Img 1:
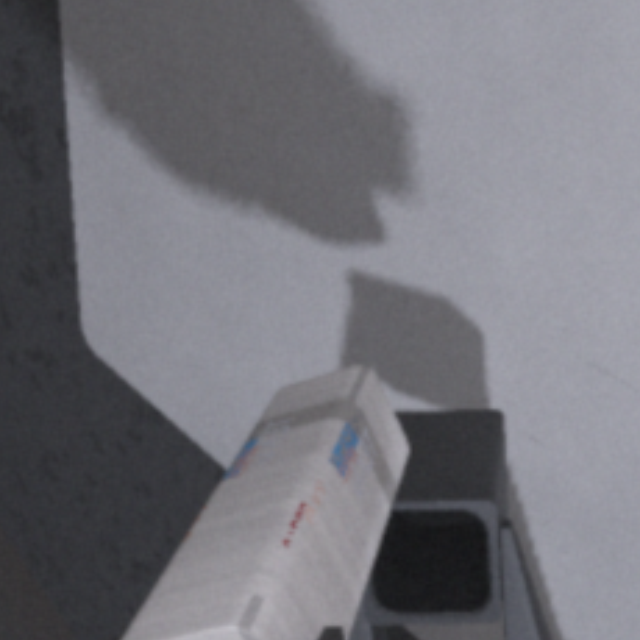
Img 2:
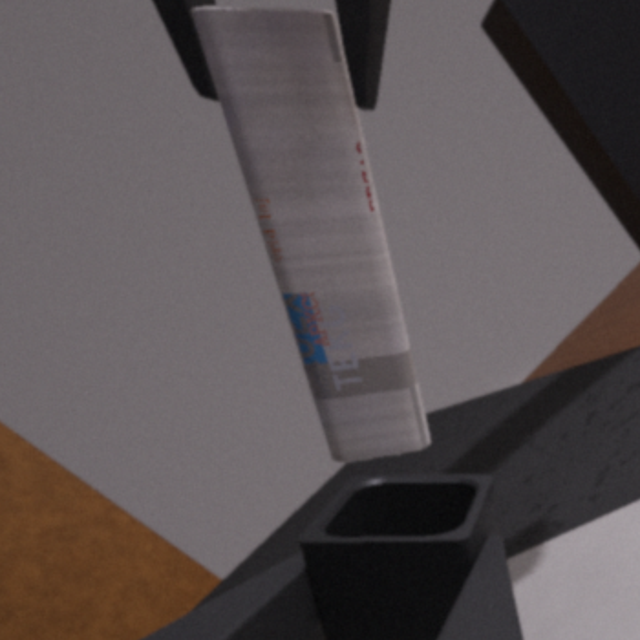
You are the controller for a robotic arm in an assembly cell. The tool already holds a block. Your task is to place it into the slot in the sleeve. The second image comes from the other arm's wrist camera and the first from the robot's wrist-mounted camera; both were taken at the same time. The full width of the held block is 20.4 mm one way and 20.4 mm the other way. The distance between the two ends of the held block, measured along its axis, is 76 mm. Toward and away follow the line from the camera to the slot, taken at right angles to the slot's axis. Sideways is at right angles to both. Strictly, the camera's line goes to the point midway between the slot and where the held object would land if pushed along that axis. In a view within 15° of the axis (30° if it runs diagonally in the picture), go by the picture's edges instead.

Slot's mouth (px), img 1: (429, 565)
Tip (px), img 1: (342, 425)
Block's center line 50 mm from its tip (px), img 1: (270, 580)
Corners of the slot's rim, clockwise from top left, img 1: (363, 513), (484, 511), (490, 613), (376, 615)
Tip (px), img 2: (381, 439)
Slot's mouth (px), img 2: (405, 504)
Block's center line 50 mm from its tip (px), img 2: (316, 193)
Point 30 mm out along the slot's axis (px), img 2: (377, 342)
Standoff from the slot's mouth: 2 mm
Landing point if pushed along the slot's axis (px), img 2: (383, 446)
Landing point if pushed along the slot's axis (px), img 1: (344, 421)
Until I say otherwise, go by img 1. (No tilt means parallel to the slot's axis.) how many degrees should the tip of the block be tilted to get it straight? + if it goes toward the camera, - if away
-5.3°
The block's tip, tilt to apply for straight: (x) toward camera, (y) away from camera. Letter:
y
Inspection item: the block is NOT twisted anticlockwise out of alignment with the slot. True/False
False
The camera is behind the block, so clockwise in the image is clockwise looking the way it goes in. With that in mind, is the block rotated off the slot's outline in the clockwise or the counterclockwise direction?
It's rotated off in the counterclockwise direction.
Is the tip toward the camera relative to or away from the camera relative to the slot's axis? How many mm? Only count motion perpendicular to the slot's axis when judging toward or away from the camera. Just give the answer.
Toward, 24 mm
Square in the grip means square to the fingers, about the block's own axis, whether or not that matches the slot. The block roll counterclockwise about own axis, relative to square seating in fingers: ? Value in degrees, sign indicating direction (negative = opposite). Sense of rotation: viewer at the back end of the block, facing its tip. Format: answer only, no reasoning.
17.2
